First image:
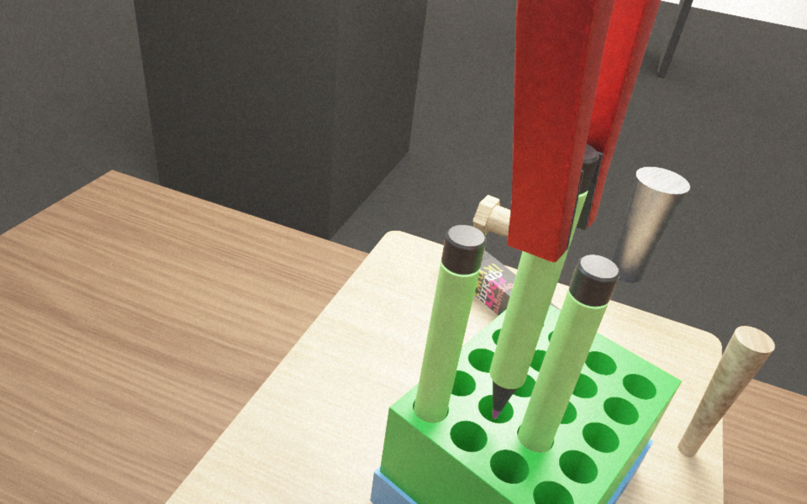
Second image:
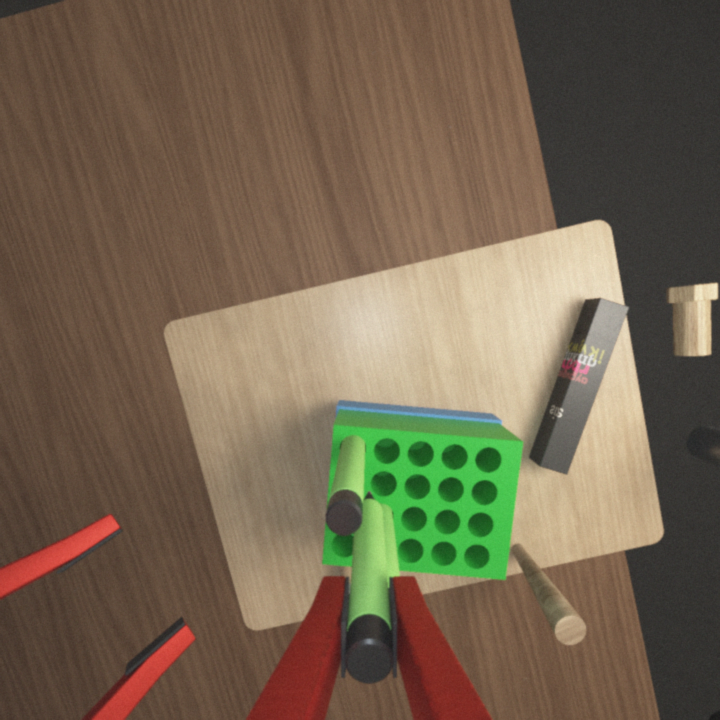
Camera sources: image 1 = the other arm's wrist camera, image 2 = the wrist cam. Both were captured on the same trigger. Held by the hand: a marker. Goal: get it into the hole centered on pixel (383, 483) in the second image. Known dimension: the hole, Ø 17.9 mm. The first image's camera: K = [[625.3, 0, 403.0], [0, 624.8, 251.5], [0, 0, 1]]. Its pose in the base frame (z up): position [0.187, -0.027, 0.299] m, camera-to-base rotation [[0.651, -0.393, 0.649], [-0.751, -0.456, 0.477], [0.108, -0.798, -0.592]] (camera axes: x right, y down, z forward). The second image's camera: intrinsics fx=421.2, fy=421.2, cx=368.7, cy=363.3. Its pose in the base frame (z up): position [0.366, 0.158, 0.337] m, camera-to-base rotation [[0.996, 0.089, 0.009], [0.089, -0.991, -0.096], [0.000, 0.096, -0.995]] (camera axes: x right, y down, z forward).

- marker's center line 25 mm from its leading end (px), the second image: (369,508)
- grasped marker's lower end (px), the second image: (369,492)
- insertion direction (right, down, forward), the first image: [-0.11, 0.80, 0.59]
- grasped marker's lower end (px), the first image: (494,417)
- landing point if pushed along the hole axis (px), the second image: (369,488)
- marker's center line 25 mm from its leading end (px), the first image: (505,382)
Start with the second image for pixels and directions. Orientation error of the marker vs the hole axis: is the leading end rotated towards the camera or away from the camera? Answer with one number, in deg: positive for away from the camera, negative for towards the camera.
0
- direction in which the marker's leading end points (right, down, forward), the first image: [-0.11, 0.80, 0.59]
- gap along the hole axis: 0.006 m
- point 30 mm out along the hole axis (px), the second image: (385,502)
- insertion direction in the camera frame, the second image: [0.00, -0.10, 1.00]
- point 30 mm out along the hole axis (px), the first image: (508,366)
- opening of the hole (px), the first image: (495,408)
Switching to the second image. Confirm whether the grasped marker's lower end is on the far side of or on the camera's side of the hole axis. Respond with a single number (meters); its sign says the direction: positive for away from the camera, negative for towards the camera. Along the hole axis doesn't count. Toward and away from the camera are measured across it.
0.003
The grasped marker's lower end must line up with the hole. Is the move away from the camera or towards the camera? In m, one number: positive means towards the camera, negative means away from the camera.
0.003
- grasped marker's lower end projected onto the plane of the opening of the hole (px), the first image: (492,425)
